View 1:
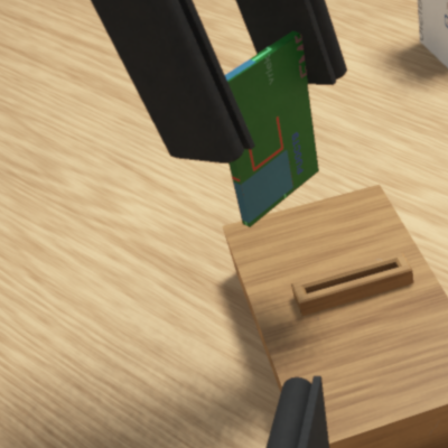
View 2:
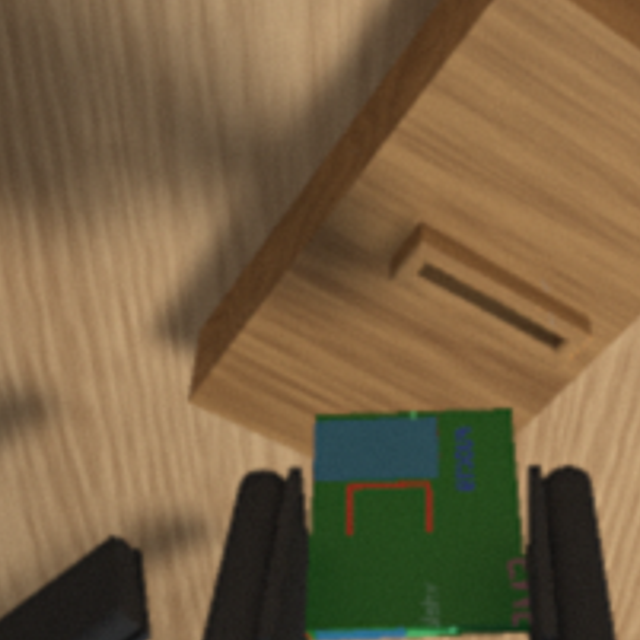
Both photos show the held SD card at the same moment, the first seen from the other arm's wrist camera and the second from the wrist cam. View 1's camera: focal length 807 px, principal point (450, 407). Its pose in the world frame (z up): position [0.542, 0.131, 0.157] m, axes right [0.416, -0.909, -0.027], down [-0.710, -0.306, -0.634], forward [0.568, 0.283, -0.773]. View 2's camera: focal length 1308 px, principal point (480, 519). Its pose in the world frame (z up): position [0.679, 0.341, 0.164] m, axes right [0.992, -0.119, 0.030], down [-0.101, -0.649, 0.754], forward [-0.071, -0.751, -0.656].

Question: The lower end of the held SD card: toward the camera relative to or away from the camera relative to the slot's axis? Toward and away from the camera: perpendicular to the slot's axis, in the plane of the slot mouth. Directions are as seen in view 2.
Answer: Toward

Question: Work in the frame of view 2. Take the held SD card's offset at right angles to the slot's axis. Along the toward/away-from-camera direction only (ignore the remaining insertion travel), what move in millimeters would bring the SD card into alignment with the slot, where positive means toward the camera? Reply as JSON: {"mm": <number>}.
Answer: {"mm": -7.0}

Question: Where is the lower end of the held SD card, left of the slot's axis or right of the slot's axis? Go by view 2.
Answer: Left

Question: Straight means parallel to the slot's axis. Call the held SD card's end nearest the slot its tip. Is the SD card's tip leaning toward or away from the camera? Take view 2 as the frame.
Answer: It's leaning toward the camera.

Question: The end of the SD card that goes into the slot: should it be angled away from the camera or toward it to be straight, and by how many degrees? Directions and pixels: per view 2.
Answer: Away from the camera, 2°

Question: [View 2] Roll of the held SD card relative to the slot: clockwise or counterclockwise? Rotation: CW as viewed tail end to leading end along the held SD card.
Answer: Counterclockwise

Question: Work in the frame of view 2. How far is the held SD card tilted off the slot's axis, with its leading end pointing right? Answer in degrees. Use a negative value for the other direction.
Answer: -1
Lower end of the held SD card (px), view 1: (282, 197)
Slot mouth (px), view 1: (351, 275)
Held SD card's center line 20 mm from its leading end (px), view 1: (267, 114)
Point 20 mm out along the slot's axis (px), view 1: (341, 210)
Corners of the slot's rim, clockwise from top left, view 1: (303, 286), (395, 259), (399, 265), (306, 292)
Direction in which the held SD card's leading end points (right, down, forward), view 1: [-0.01, 0.63, 0.78]
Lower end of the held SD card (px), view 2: (413, 415)
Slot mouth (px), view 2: (493, 310)
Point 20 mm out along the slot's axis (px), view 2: (498, 409)
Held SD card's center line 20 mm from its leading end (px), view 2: (416, 544)
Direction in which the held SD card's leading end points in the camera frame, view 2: [-0.05, -0.78, 0.63]
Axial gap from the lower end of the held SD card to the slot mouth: 27.9 mm
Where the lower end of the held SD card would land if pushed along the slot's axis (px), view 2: (414, 272)
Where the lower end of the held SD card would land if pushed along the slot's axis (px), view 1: (303, 291)

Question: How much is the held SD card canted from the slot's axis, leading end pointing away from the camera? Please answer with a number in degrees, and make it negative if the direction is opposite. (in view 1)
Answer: 1
